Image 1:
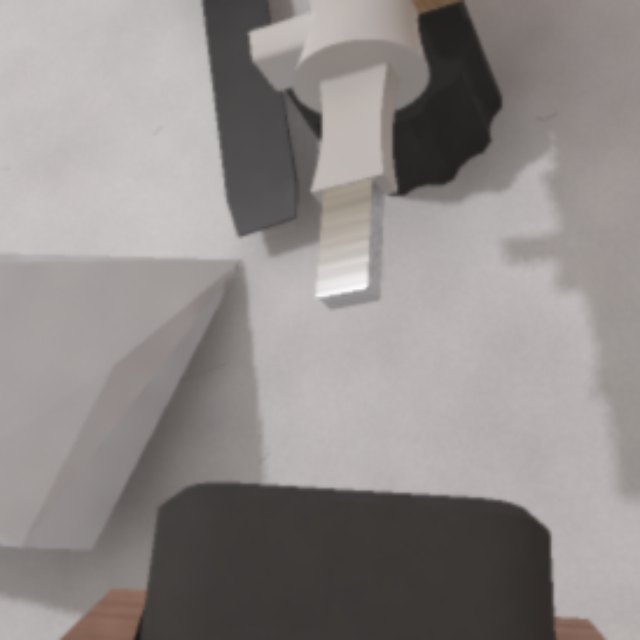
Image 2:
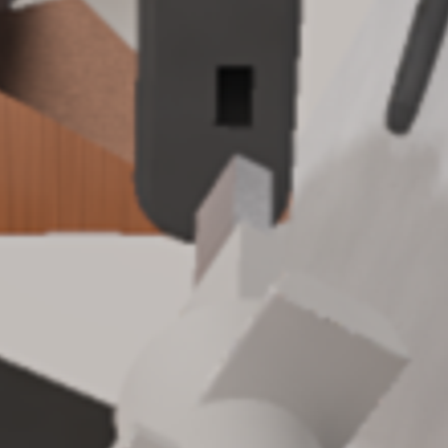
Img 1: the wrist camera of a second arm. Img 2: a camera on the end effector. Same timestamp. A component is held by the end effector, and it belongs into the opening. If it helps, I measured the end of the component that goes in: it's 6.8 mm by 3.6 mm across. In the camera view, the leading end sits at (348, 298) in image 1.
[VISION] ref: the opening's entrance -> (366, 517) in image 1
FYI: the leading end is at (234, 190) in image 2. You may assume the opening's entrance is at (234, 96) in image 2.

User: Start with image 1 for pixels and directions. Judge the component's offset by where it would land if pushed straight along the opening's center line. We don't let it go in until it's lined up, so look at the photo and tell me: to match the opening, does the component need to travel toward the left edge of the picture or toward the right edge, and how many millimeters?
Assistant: Toward the right edge, 3.2 mm
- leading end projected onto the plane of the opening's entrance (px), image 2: (237, 68)
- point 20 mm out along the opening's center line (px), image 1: (372, 348)
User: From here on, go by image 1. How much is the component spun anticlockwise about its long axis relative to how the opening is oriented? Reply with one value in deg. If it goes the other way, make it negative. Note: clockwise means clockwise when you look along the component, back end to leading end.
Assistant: -28
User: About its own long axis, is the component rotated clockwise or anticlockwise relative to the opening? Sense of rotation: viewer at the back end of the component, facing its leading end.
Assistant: clockwise
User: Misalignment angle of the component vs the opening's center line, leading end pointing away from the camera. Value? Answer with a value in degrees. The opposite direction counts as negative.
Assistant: 0
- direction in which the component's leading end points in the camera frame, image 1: [-0.06, 0.85, -0.53]
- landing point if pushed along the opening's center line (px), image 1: (336, 516)
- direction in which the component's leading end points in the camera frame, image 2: [0.04, -0.38, 0.92]
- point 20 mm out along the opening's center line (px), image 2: (232, 188)
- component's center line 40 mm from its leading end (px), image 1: (361, 44)
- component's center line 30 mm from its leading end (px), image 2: (229, 378)
